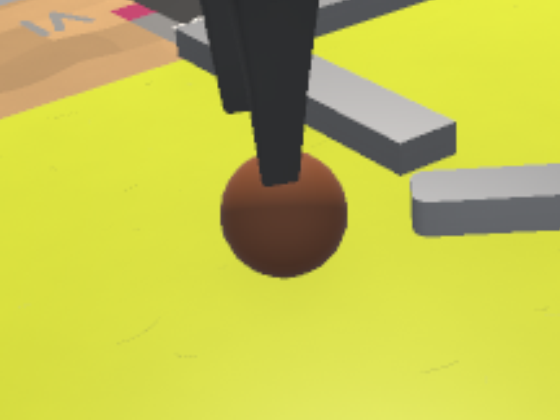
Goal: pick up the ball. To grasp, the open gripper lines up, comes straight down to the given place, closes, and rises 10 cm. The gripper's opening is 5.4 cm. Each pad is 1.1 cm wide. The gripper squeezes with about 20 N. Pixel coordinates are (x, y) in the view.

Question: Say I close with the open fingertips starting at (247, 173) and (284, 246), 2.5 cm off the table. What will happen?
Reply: It's held firmly, and lifts cleanly.
